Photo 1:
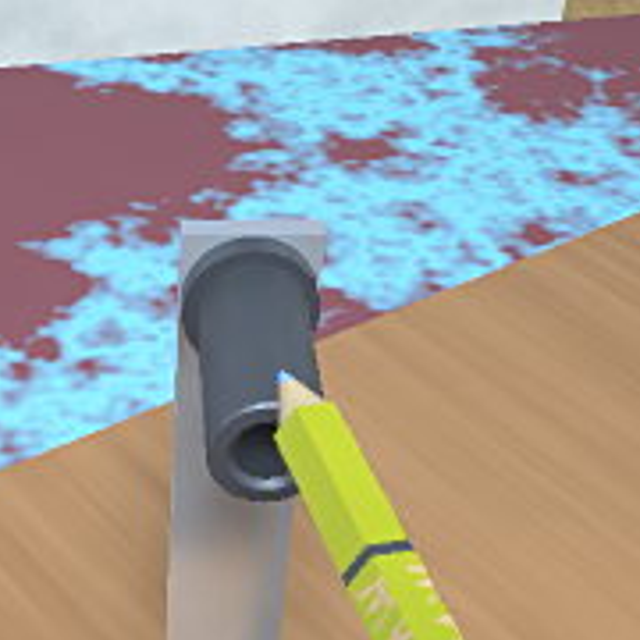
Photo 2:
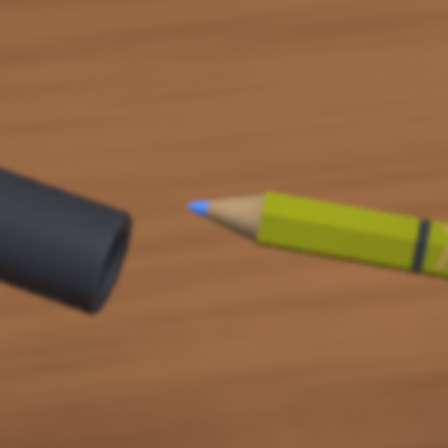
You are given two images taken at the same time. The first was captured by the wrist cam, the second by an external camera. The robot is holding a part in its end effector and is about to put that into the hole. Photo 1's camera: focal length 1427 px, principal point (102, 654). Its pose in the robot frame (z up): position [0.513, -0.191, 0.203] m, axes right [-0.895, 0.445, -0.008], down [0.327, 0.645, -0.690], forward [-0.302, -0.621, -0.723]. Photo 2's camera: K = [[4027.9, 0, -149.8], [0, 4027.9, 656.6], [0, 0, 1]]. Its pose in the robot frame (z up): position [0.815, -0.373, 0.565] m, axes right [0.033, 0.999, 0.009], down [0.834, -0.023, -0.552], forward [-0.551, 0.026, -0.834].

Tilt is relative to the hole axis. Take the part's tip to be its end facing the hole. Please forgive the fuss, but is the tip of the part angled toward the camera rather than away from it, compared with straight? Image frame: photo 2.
Yes

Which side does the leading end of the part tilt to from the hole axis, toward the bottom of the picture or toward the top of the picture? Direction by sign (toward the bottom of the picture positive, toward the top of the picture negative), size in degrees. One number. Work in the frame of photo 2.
9

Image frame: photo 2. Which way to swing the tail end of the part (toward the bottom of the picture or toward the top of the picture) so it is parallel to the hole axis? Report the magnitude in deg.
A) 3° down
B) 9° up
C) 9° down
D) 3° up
C

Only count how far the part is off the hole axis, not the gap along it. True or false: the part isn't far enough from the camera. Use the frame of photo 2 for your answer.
True

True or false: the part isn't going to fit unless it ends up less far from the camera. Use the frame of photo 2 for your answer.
False
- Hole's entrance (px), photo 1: (269, 455)
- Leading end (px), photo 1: (282, 375)
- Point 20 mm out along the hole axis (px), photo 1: (282, 558)
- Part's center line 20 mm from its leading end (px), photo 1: (337, 483)
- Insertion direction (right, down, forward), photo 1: [0.00, -0.72, 0.69]
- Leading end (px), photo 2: (188, 205)
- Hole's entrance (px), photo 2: (112, 264)
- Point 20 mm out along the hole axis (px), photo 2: (234, 308)
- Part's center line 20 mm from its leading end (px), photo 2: (322, 229)
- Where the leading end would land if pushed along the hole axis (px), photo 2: (118, 181)
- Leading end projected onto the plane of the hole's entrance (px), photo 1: (274, 320)

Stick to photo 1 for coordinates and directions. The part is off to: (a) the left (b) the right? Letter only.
b

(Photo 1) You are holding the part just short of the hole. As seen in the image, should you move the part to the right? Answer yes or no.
No

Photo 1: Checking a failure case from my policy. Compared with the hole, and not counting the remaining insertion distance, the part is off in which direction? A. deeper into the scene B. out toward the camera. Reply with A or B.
B

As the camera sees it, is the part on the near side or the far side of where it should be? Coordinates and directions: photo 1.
the near side
